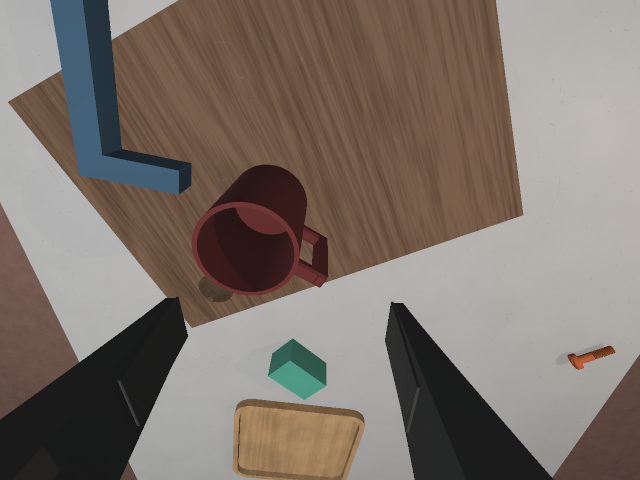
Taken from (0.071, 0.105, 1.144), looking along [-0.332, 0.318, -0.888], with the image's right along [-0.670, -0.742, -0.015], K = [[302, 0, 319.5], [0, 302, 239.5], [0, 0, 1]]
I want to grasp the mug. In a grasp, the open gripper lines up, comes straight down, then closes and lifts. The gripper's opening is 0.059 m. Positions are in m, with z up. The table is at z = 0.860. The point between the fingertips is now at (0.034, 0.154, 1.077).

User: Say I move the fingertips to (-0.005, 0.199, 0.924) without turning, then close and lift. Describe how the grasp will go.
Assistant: It's held firmly, and lifts cleanly.
